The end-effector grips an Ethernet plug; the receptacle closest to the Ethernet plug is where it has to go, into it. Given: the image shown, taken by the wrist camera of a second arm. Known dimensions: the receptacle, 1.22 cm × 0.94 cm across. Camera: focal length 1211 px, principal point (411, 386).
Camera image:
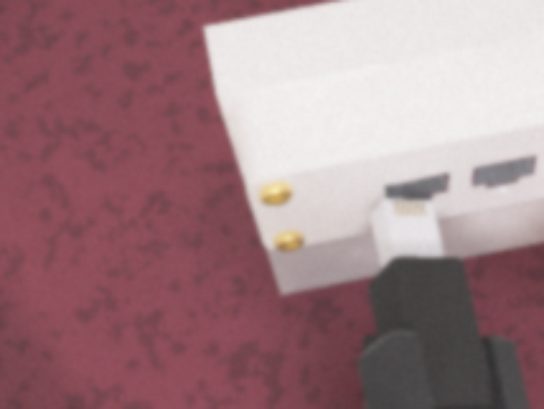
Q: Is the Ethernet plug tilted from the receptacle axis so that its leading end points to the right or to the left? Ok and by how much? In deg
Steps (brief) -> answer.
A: Leading end at (400, 206)
30 mm back along its center line: (428, 336)
If it were straight, that would be at (430, 335)
The difference has a component of 1.8 px to the left
At about 4.87 px/mm, that's 1.8 / 4.87 = 0.4 mm
Its rear end leans asin(0.4 / 30) = 1° that way, so its leading end points to the right
Answer: right, 1 degree

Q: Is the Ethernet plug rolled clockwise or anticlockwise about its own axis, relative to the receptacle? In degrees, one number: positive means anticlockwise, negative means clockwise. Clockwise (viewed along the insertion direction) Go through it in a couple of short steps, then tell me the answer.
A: Across its leading end, its midline runs from (376, 205) to (424, 207)
Matched to the receptacle, that would run from (374, 211) to (427, 201)
So it's rolled about 27° clockwise
Answer: -27

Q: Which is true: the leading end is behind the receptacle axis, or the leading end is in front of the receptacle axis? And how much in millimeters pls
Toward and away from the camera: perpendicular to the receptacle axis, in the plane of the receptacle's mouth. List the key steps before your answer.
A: Leading end at (400, 206), receptacle at (417, 188)
Gap along the axis ≈ 1.6 mm
Pushed straight in, it lands at (399, 200)
Its miss has a component of 7.4 px away from the viewer
Scale that way ≈ 2.13 px/mm
Offset = 7.4 / 2.13 = 3.5 mm
Answer: behind, 3.5 mm

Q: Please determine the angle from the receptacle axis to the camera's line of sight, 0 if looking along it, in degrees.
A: 63 degrees

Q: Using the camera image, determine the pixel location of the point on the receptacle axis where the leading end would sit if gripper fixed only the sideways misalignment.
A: (418, 194)
